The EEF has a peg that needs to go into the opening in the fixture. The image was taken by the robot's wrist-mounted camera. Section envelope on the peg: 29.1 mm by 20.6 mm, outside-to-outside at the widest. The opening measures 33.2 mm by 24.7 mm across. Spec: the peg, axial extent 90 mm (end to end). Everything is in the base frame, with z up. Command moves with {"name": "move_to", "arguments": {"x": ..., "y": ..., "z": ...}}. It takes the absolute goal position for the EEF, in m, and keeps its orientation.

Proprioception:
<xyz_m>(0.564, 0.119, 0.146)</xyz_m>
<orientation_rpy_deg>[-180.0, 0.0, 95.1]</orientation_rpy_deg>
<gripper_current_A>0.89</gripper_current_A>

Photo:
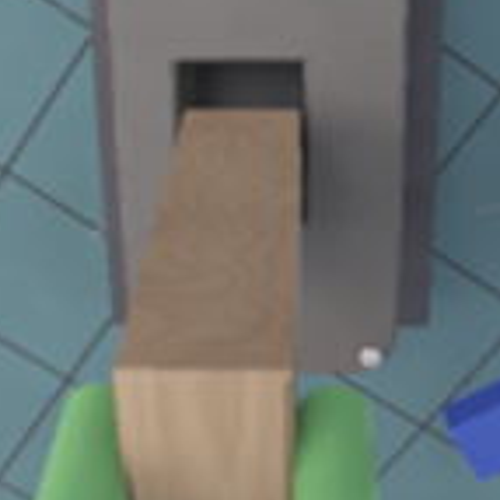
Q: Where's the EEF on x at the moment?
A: 0.564 m
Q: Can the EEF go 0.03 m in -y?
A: {"name": "move_to", "arguments": {"x": 0.564, "y": 0.089, "z": 0.146}}
